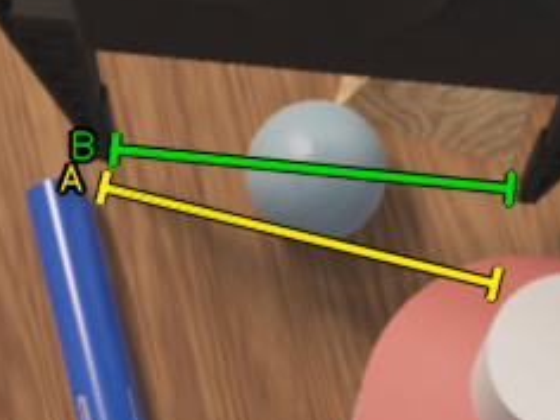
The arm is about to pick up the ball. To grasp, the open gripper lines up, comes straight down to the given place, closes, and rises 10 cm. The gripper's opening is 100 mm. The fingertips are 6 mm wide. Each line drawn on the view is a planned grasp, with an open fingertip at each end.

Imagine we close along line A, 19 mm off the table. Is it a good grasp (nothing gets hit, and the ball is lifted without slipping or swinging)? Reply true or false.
false
